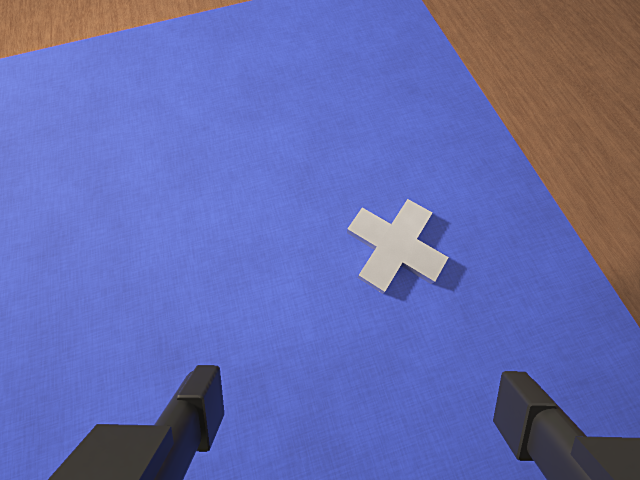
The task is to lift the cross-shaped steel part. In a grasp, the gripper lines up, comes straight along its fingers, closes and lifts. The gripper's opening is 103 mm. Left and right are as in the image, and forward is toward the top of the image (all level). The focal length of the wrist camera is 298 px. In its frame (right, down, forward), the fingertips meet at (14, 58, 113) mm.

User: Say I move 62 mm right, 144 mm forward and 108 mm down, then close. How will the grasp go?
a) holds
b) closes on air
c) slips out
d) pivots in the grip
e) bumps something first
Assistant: b

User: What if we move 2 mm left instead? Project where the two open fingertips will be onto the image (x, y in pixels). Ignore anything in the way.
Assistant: (217, 390) and (490, 396)

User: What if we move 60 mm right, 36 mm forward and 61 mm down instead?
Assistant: (359, 311) and (530, 314)

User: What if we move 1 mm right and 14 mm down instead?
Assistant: (235, 386) and (480, 391)

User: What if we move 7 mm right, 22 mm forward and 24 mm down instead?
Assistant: (259, 333) and (475, 337)
